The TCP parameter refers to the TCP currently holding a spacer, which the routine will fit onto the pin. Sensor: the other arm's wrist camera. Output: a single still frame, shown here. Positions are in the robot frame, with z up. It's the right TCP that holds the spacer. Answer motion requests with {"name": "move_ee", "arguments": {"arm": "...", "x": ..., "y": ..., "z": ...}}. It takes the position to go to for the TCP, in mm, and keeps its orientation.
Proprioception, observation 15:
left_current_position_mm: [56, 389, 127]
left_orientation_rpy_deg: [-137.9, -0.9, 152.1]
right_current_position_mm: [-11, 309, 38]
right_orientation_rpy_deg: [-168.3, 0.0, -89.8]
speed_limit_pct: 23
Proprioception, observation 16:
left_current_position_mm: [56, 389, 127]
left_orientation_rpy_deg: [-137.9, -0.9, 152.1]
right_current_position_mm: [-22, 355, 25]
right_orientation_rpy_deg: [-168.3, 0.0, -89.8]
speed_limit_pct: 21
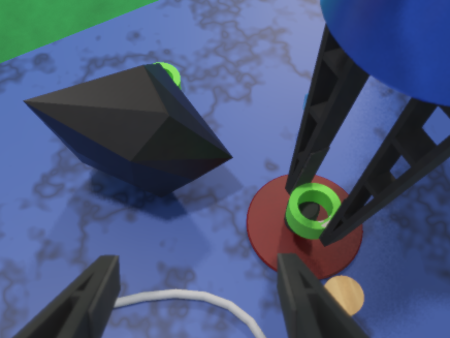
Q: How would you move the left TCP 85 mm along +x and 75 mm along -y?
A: {"name": "move_ee", "arguments": {"arm": "left", "x": 141, "y": 314, "z": 127}}
